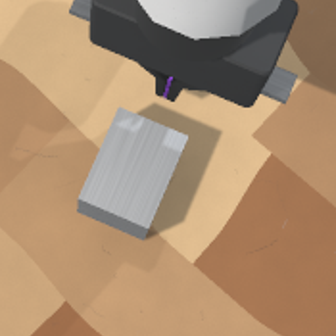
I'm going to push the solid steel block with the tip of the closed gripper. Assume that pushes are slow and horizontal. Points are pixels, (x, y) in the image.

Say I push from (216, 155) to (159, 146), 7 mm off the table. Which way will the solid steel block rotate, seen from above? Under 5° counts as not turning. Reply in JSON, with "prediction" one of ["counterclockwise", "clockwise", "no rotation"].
{"prediction": "counterclockwise"}
